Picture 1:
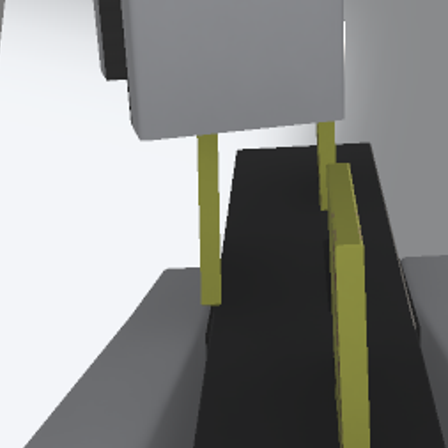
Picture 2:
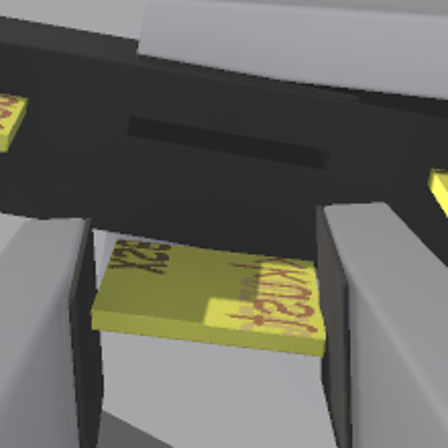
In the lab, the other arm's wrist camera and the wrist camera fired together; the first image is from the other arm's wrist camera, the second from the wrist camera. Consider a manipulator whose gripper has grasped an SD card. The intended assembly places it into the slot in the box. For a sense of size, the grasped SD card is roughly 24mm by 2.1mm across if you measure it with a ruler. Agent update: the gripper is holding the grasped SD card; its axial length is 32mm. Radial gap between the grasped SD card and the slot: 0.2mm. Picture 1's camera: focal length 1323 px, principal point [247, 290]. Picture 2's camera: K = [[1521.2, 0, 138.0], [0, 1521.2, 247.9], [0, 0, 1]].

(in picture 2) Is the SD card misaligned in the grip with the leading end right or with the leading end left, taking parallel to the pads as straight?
Right

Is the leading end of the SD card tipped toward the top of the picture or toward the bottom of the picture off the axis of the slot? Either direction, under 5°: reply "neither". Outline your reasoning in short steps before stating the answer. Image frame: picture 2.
Leading end at [213, 258]
30 mm back along its center line: [207, 328]
If it were straight, that would be at [219, 343]
The difference has a component of 14.4 px toward the top of the picture
At about 9.15 px/mm, that's 14.4 / 9.15 = 1.6 mm
Its back end leans asin(1.6 / 30) = 3° that way, so its leading end points toward the bottom of the picture
Final answer: neither

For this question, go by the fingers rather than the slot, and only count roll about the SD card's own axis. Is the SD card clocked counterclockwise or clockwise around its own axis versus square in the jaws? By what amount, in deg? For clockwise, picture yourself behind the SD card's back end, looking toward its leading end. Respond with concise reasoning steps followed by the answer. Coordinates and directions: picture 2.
Across its leading end, its midline runs from [116, 246] to [311, 269]
Square in the fingers, that would run from [115, 262] to [312, 254]
So it's rolled about 9° clockwise
Final answer: Clockwise, 9°

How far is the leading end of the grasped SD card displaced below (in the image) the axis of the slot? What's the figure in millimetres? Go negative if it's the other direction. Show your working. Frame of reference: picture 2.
Leading end at [213, 258], slot at [228, 143]
Gap along the axis ≈ 0.9 mm
Pushed straight in, it lands at [213, 256]
Its miss has a component of 113.0 px toward the bottom of the picture
Scale that way ≈ 7.99 px/mm
Offset = 113.0 / 7.99 = 14.1 mm
Final answer: 14.1

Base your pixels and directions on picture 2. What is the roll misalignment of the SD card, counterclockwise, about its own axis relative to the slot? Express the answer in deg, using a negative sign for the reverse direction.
4

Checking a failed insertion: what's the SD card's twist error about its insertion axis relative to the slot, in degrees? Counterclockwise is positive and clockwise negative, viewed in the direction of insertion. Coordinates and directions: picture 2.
4°

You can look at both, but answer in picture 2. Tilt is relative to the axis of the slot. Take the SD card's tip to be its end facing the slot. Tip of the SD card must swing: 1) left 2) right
1
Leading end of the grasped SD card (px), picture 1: [210, 273]
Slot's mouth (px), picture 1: [336, 272]
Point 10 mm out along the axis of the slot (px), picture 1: [332, 187]
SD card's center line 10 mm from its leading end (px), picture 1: [208, 186]
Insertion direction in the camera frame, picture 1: [0.06, 0.94, 0.34]
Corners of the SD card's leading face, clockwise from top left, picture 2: [117, 238], [313, 261], [310, 277], [115, 255]
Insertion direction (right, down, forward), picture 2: [0.03, -0.29, 0.96]
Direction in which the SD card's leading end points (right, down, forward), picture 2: [0.07, -0.23, 0.97]
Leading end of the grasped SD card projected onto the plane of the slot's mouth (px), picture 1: [210, 280]

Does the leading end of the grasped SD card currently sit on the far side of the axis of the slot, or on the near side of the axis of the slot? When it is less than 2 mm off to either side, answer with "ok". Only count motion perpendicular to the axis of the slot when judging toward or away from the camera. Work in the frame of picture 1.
ok
